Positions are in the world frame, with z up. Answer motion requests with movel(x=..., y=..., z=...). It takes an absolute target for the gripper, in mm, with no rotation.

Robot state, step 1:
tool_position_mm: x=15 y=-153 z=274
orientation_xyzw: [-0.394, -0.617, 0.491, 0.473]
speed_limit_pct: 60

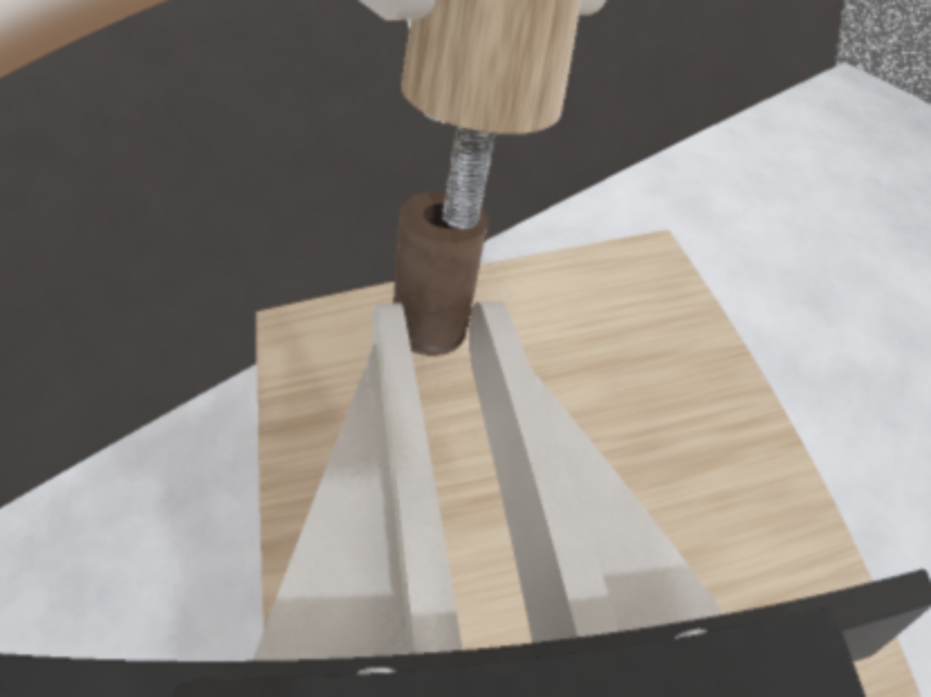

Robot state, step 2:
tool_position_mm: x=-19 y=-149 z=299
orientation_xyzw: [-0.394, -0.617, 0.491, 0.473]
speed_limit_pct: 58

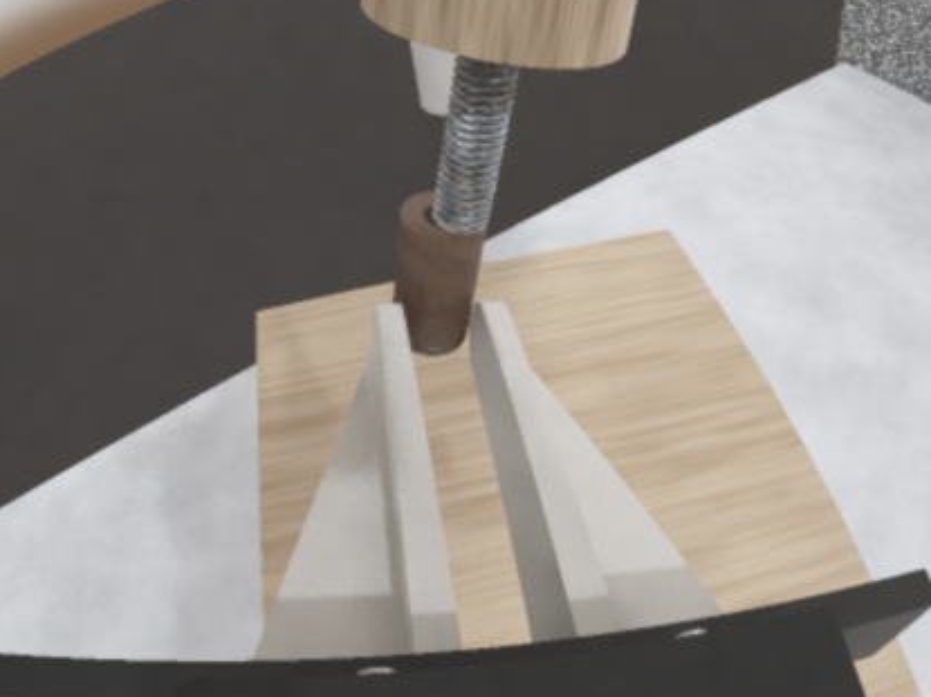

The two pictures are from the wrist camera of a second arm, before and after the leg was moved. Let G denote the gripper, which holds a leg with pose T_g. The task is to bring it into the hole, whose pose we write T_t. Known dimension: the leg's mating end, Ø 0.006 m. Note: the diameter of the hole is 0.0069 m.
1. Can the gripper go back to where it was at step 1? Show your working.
Now at x=-19 y=-149 z=299
Move by x=34 y=-4 z=-25
x: -19 + 34 = 15
y: -149 - 4 = -153
z: 299 - 25 = 274
So: movel(x=15, y=-153, z=274)
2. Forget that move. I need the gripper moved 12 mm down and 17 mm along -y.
movel(x=-19, y=-166, z=287)
